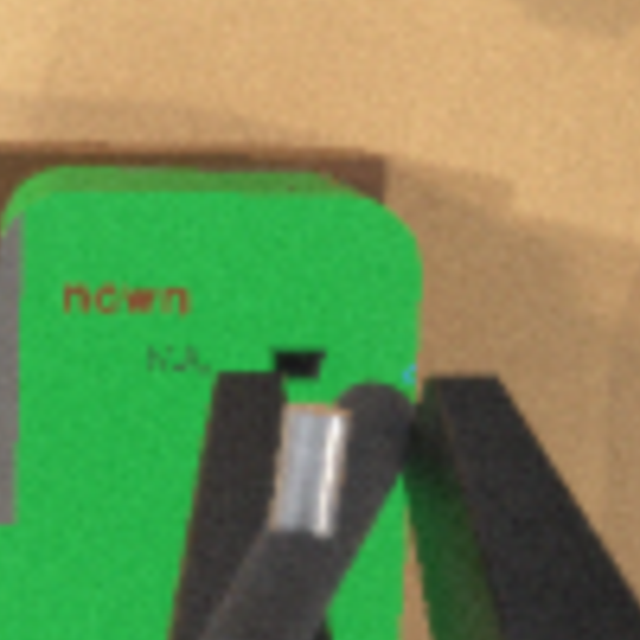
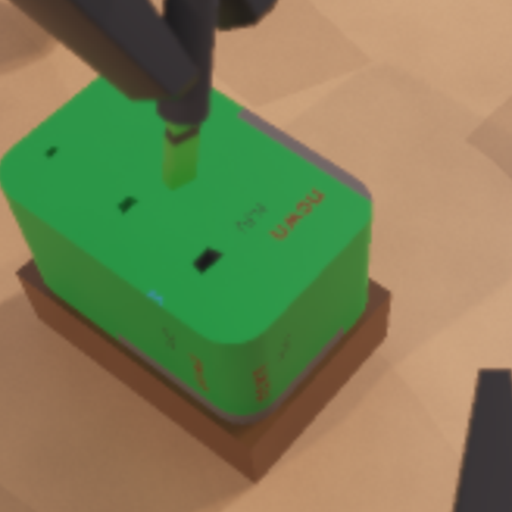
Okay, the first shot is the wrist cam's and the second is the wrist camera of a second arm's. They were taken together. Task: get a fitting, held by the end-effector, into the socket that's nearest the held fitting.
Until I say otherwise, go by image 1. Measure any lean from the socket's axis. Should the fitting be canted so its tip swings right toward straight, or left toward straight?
Left

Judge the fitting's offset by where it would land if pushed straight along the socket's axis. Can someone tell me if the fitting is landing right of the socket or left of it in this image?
It's landing right of it.

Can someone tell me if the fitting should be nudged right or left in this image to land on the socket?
It should be nudged left.

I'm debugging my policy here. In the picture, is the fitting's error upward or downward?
Upward

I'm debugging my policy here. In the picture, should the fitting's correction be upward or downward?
Downward

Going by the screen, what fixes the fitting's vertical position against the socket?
Bring it lower
